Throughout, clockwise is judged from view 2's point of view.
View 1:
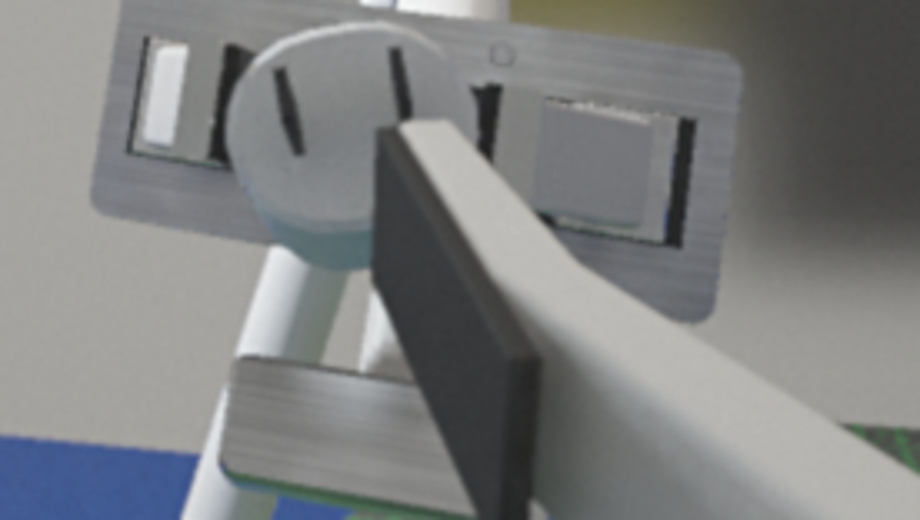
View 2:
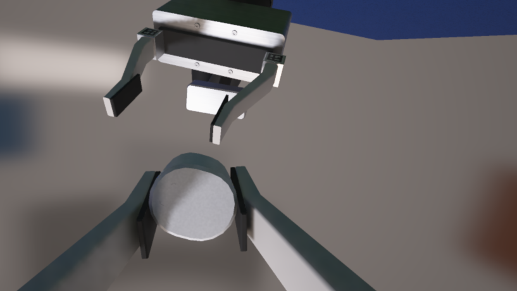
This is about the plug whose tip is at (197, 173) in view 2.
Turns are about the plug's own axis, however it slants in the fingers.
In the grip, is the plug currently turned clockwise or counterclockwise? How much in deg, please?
Clockwise, 19.4°

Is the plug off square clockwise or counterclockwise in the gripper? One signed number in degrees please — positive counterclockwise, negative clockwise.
-19.4
